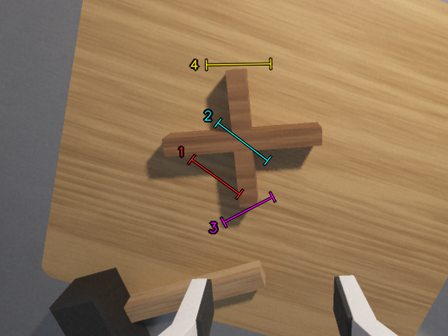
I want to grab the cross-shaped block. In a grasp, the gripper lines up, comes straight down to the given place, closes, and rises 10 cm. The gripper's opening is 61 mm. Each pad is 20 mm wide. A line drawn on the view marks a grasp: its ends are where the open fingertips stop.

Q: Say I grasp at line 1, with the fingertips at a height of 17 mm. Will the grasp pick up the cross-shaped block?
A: No
